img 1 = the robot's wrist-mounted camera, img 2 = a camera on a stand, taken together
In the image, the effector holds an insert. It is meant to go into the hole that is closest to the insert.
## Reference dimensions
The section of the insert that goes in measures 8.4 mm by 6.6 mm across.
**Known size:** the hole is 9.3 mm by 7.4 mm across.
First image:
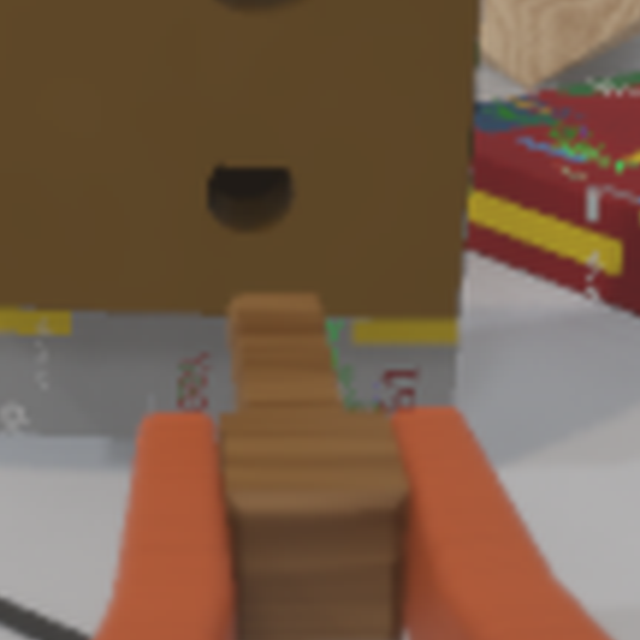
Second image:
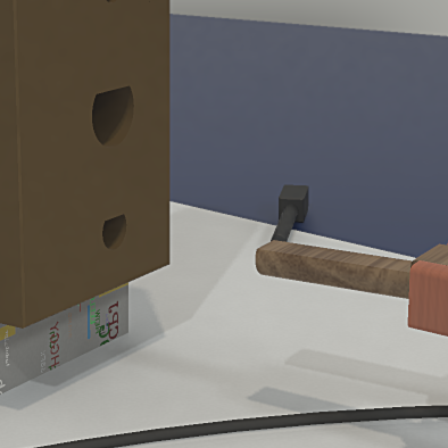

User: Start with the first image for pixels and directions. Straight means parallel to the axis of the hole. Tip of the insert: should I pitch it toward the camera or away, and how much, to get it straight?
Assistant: Toward, 2°
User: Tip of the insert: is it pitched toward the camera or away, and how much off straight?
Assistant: Away, 2°
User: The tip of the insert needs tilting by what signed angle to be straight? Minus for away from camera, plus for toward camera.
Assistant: +2°
